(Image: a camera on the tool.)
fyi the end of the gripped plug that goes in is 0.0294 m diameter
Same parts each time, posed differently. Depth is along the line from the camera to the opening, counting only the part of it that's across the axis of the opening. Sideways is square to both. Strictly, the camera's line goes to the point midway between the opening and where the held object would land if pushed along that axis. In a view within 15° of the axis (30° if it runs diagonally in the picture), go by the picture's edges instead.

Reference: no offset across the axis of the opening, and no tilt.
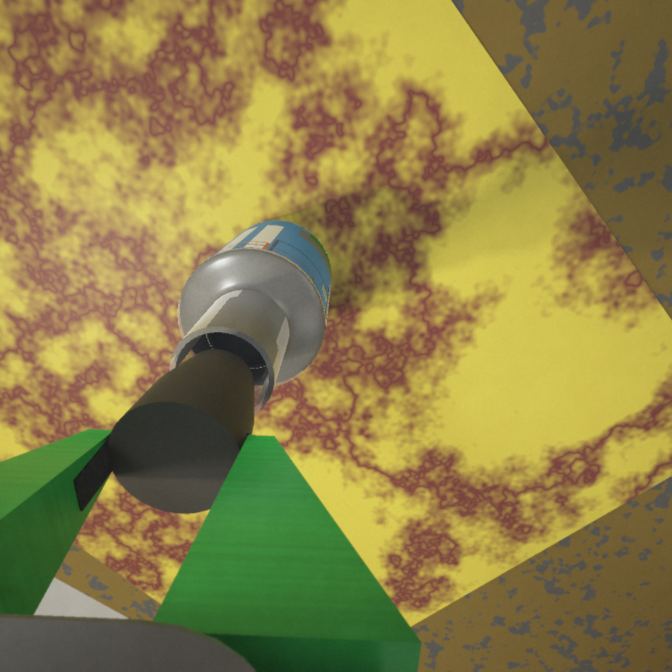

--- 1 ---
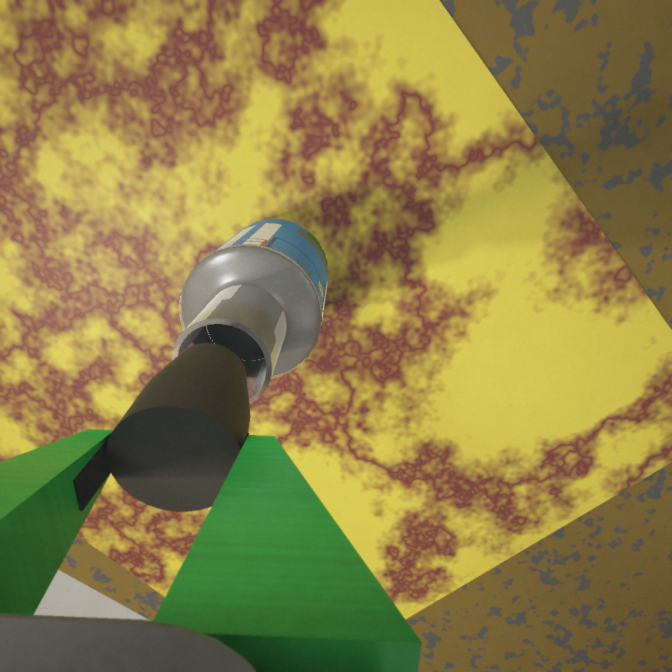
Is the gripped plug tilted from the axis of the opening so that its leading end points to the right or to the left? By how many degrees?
left, 5.2°

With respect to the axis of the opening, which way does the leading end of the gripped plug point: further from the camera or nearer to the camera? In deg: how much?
nearer, 1.6°
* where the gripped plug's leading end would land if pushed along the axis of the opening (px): [220, 358]

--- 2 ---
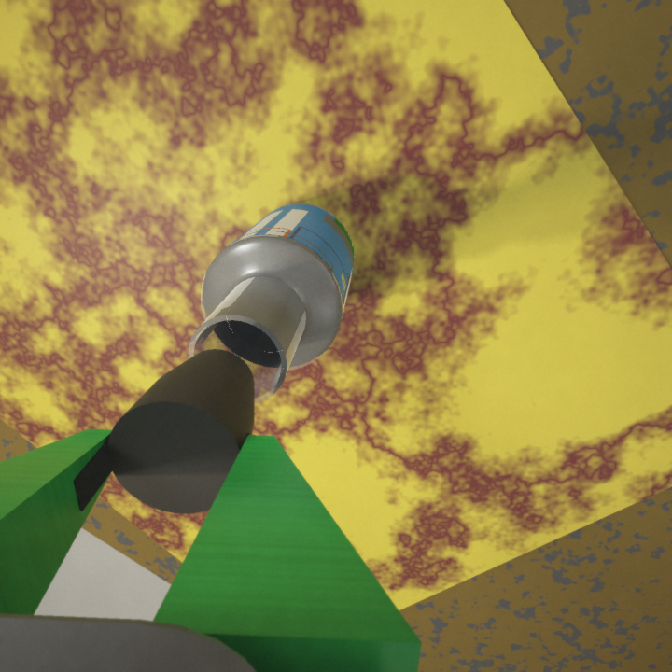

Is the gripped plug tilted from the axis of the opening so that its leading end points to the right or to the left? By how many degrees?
left, 2.0°

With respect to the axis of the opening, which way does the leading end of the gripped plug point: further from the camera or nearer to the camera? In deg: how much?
further, 5.0°
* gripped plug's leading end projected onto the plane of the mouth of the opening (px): [231, 362]

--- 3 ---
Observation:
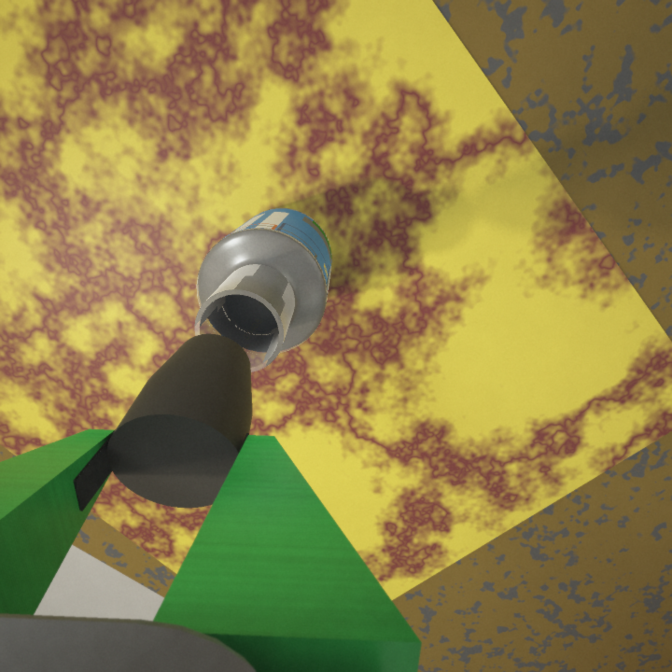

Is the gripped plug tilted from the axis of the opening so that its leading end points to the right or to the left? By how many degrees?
left, 6.6°

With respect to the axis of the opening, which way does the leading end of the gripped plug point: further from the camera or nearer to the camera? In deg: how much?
nearer, 8.6°
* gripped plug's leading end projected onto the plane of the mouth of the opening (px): [238, 325]

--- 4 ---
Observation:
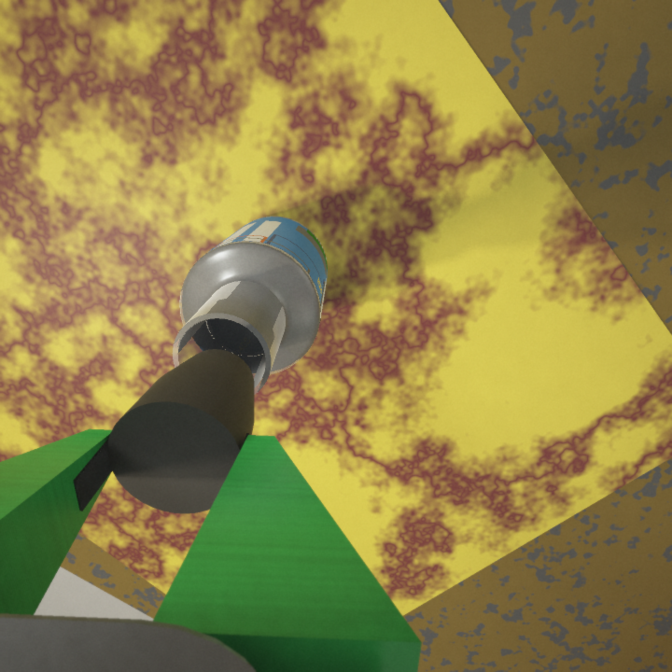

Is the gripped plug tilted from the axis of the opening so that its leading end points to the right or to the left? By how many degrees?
0.0°

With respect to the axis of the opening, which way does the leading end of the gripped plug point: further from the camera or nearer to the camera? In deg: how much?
0.0°
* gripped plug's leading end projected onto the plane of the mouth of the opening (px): [229, 361]

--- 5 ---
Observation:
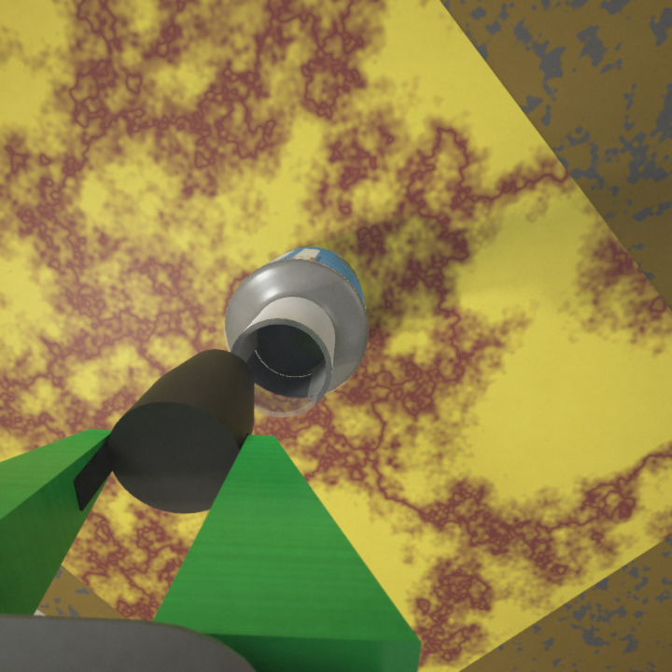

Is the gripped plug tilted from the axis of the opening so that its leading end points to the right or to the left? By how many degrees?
left, 3.9°

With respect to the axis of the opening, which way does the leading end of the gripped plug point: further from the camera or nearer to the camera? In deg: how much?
nearer, 6.1°
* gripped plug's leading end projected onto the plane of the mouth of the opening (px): [224, 374]

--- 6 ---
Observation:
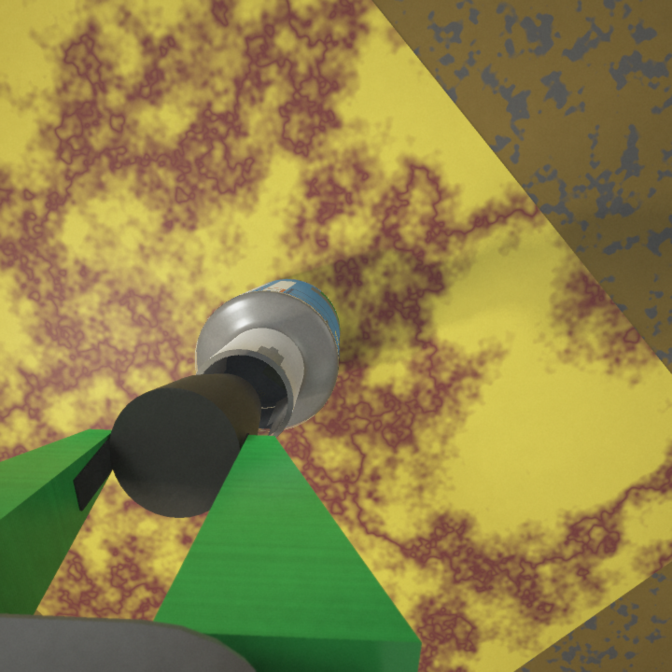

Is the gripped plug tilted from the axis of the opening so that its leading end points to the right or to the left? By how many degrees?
right, 3.3°

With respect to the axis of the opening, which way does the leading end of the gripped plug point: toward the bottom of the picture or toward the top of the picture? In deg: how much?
down, 4.0°
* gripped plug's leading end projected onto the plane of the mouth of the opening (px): [229, 404]

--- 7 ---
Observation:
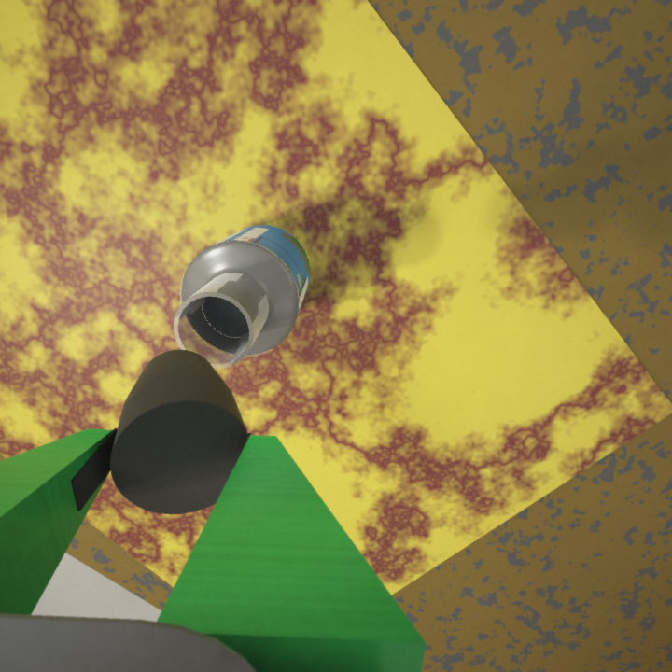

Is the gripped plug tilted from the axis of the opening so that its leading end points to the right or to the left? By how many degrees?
left, 20.1°

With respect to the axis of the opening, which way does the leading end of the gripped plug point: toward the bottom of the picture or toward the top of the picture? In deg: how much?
up, 3.6°
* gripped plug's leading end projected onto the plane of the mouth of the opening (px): [222, 328]
